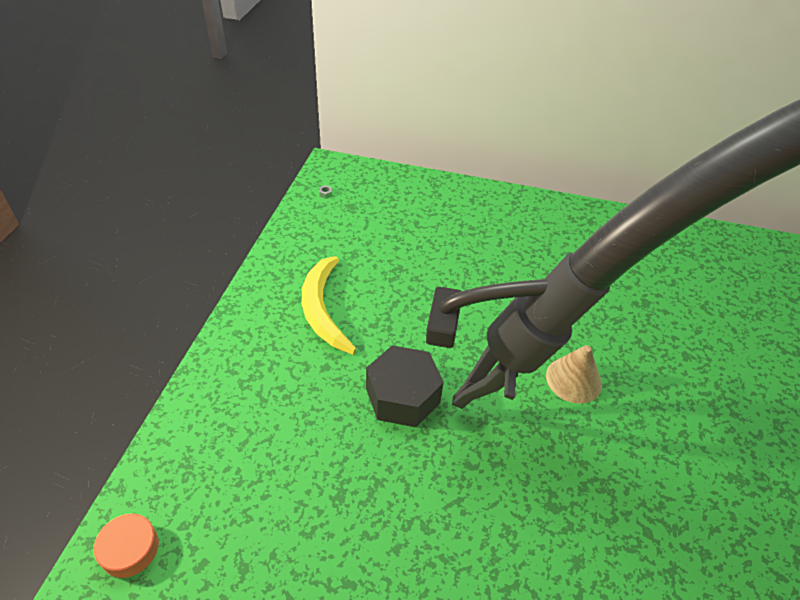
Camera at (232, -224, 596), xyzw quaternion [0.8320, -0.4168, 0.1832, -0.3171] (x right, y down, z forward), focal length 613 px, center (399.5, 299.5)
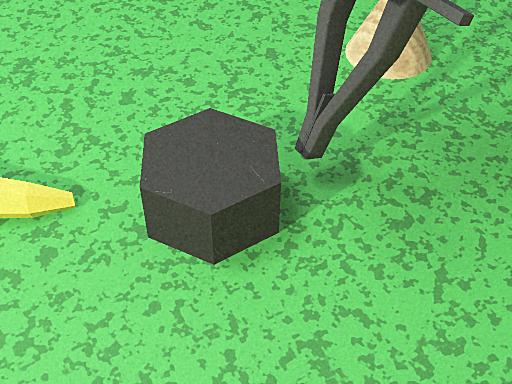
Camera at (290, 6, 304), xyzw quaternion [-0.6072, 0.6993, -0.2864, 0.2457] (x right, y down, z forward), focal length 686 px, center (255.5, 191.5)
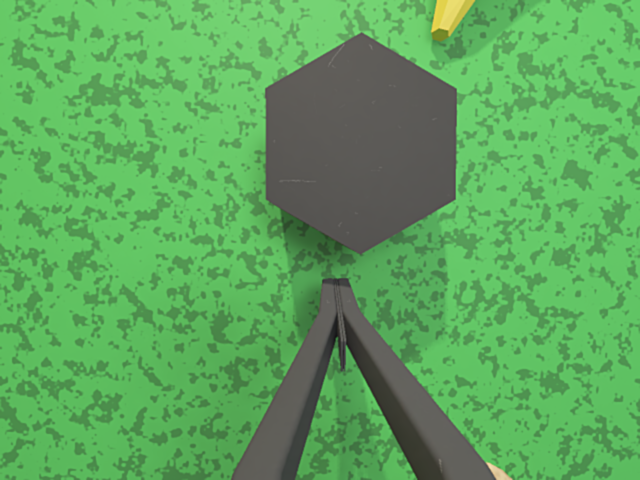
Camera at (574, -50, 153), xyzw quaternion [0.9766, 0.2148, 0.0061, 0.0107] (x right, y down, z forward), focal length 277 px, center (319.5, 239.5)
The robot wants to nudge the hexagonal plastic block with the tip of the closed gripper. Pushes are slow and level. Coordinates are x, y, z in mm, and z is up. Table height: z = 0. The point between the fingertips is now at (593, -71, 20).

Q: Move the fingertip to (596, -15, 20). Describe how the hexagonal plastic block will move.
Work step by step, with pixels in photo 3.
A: The push goes from (335, 290) to (391, 187).
In photo 3, it goes mostly up.
The center of mass is at (354, 158).
The push's line passes right of the center of mass.
Pushing up, right of the center of mass, turns it counterclockwise.
Answer: It slides, and turns counterclockwise by about 30° (seen from above).

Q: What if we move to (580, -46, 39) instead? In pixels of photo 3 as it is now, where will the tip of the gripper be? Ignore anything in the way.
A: (337, 231)

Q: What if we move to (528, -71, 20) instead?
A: (211, 233)

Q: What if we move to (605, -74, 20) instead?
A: (356, 306)

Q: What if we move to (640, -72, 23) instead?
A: (426, 335)
